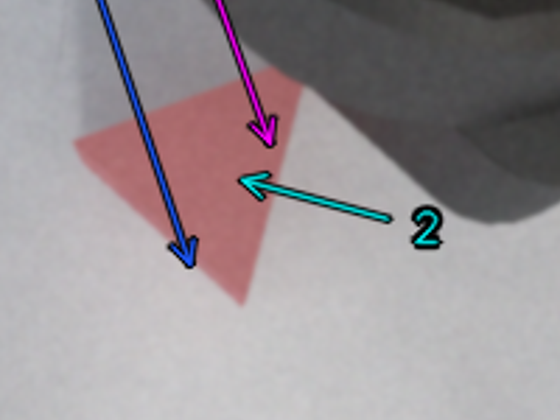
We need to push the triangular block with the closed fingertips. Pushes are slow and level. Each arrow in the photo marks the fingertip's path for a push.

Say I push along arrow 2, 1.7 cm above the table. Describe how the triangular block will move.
It slides along with almost no turn.
